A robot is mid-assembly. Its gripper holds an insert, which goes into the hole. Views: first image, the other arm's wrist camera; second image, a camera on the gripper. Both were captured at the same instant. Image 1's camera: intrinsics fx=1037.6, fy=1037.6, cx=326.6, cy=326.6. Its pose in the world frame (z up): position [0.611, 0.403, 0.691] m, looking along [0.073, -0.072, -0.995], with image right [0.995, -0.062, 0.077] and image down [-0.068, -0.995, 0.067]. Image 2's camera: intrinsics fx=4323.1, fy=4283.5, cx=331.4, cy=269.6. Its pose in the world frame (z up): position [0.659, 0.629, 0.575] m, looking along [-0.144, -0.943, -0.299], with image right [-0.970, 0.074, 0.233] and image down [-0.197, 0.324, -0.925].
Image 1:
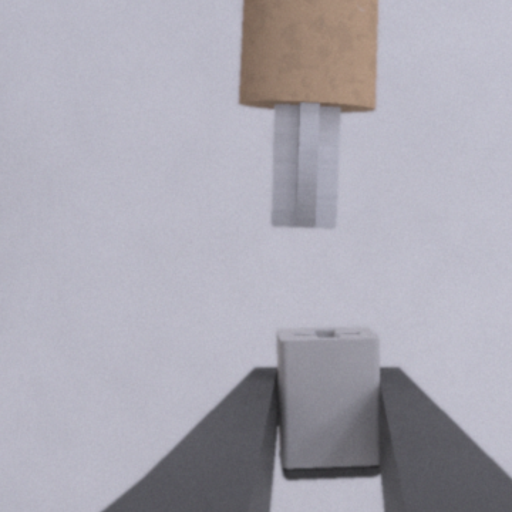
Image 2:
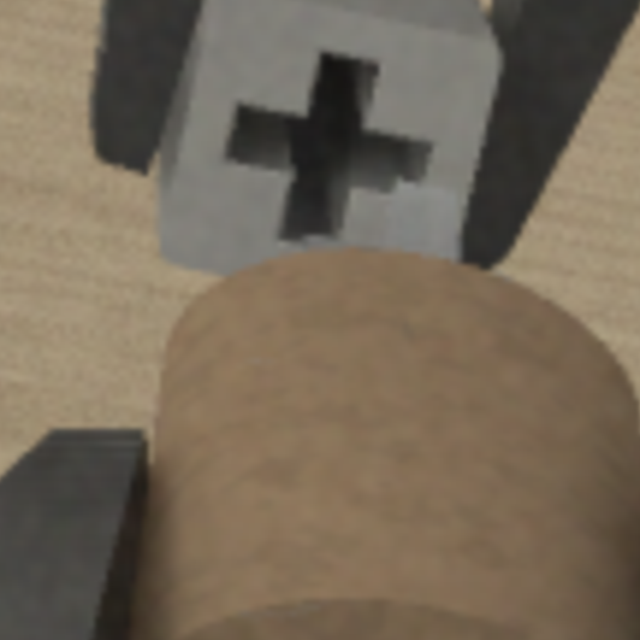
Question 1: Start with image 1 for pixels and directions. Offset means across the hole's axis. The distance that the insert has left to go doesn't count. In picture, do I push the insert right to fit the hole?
Yes
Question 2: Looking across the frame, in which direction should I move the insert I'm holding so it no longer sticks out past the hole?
To the right.
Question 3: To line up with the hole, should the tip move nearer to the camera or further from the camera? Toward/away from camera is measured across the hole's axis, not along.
Nearer
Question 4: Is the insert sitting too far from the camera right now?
Yes
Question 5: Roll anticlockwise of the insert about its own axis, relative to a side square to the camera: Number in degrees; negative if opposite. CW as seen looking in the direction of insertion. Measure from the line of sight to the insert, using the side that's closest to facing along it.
4.3
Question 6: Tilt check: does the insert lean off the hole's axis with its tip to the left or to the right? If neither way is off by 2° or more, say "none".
Left
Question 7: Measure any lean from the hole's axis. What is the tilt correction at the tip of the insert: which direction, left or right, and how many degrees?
Right, 3.0°
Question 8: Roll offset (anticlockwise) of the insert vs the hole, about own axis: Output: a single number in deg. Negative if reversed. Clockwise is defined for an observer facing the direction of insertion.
0.5
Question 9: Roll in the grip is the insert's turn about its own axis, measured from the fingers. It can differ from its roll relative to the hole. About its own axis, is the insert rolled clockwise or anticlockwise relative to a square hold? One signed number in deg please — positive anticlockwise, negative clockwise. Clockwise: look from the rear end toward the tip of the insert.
-12.7
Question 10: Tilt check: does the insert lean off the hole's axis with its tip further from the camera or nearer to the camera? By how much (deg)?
Nearer, 1.8°
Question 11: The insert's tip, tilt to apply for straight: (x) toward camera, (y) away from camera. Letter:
y
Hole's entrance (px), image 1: (326, 333)
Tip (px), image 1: (303, 227)
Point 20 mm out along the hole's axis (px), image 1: (324, 221)
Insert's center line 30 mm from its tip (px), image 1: (309, 56)
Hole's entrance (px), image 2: (329, 153)
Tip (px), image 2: (402, 281)
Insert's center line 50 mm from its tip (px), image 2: (403, 601)
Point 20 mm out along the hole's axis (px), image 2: (345, 240)
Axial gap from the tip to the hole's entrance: 18.9 mm
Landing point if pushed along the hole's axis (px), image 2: (383, 196)
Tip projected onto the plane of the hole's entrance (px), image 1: (305, 332)
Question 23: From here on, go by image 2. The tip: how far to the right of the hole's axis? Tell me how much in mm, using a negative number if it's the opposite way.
3.2
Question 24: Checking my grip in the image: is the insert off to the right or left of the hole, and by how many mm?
Right, 3.2 mm
